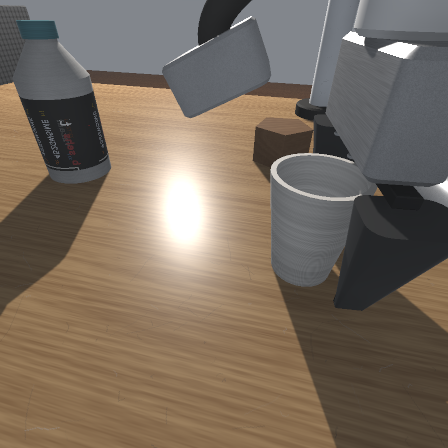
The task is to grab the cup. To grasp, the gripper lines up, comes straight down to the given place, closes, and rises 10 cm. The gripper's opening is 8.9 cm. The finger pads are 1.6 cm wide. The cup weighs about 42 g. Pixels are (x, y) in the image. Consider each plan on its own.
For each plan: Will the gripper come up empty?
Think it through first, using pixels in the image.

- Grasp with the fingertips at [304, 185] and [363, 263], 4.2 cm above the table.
Way in: clear.
The fingers overlap it by 3.5 cm from their tips.
Width at the pads: 5.7 cm
Once gripped, the pads press on it about 10° from head-on.
Weight: about 42 g
Center of mass: [309, 226], 1.4 cm horizontally from the middle of where it's gripped
The pads can hold that.
Answer: No.

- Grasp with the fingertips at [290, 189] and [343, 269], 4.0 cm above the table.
Way in: clear.
The fingers overlap it by 3.6 cm from their tips.
Width at the pads: 5.9 cm
Once gripped, the pads press on it about 5° from head-on.
Weight: about 42 g
Center of mass: [309, 226], 0.2 cm horizontally from the middle of where it's gripped
The pads can hold that.
Answer: No.

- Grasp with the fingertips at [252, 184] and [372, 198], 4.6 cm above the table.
Way in: clear.
The fingers overlap it by 3.1 cm from their tips.
They meet a corner or a slope.
That's too steep for friction to hold.
Answer: Yes.

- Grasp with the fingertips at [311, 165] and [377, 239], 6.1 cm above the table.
Way in: clear.
The fingers overlap it by 1.6 cm from their tips.
Width at the pads: 5.9 cm
Once gripped, the pads press on it about 10° from head-on.
Weight: about 42 g
Center of mass: [309, 226], 1.5 cm horizontally from the middle of where it's gripped
The pads can hold that.
Answer: No.

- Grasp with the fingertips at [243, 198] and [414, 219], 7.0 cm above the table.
Way in: clear.
The fingers overlap it by 0.7 cm from their tips.
They meet a corner or a slope.
That's too steep for friction to hold.
Answer: Yes.

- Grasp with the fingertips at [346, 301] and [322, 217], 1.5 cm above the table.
Way in: clear.
The fingers overlap it by 6.2 cm from their tips.
Width at the pads: 5.1 cm
Once gripped, the pads press on it about 20° from head-on.
Weight: about 42 g
Center of mass: [309, 226], 2.1 cm horizontally from the middle of where it's gripped
The pads can hold that.
Answer: No.

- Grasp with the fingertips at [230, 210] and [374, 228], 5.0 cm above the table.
Way in: clear.
The fingers overlap it by 2.7 cm from their tips.
Width at the pads: 5.9 cm
Once gripped, the pads press on it about 10° from head-on.
Weight: about 42 g
Center of mass: [309, 226], 1.2 cm horizontally from the middle of where it's gripped
The pads can hold that.
Answer: No.

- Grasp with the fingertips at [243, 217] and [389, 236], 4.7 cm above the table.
Way in: clear.
The fingers overlap it by 3.0 cm from their tips.
Width at the pads: 5.9 cm
Once gripped, the pads press on it about 10° from head-on.
Weight: about 42 g
Center of mass: [309, 226], 1.4 cm horizontally from the middle of where it's gripped
The pads can hold that.
Answer: No.
